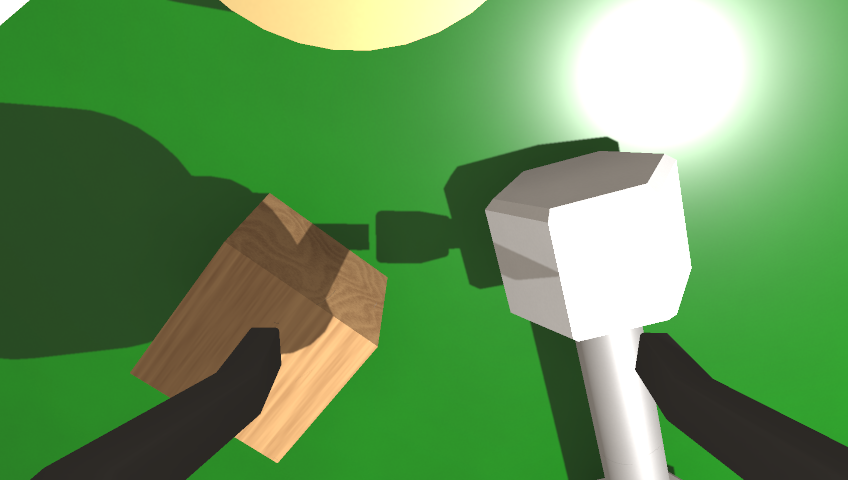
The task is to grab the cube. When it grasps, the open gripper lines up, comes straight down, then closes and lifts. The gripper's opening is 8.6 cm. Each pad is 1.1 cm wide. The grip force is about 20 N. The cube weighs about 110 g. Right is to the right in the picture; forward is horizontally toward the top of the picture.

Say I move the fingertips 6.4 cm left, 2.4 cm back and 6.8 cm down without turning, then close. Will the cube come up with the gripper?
Yes.

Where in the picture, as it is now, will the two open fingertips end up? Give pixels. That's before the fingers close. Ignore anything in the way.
(148, 313) and (388, 316)

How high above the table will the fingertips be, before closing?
2.6 cm

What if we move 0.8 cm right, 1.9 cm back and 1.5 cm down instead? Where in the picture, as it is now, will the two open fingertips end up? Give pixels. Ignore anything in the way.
(325, 383) and (638, 387)

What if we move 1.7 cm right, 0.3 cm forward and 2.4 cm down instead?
(360, 296) and (671, 301)
